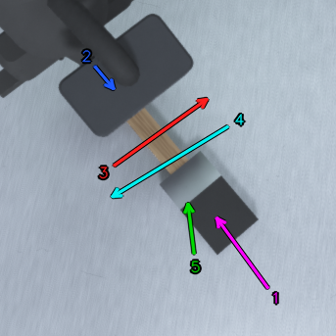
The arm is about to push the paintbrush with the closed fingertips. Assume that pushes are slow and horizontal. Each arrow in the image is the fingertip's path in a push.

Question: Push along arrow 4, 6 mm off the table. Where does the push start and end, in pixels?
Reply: From (227, 126) to (112, 196)

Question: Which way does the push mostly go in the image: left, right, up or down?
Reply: left

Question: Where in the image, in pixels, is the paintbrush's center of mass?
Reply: (182, 171)

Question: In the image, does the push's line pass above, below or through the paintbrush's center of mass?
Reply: Above it

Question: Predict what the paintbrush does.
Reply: It slides, and turns counterclockwise by about 45° (seen from above).
